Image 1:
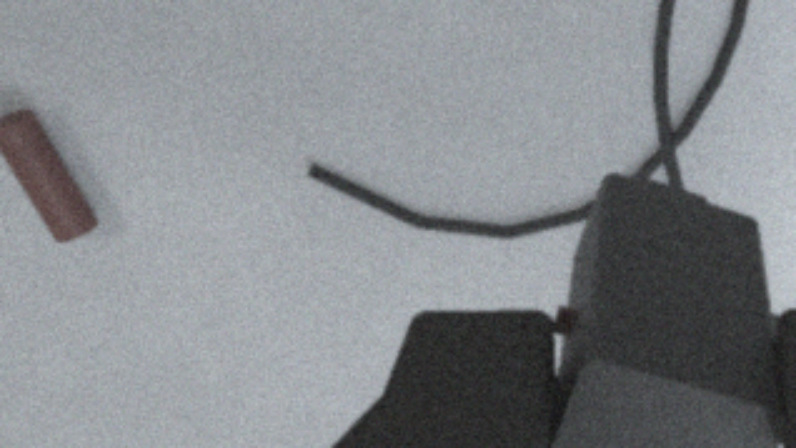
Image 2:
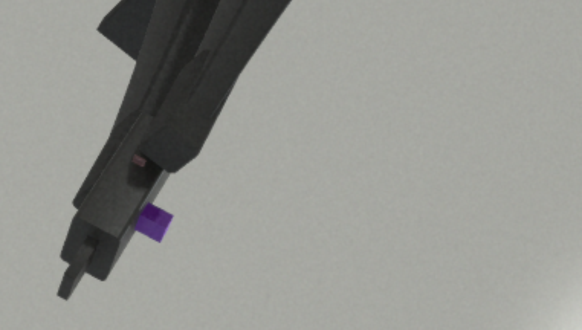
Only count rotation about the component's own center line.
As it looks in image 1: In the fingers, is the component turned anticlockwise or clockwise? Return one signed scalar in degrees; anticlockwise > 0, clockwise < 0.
-19.6
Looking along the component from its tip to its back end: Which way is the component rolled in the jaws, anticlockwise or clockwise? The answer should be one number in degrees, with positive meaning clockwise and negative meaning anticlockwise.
-19.6
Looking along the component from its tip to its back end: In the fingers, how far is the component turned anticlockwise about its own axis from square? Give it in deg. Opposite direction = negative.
+19.6
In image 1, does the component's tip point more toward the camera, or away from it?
Away
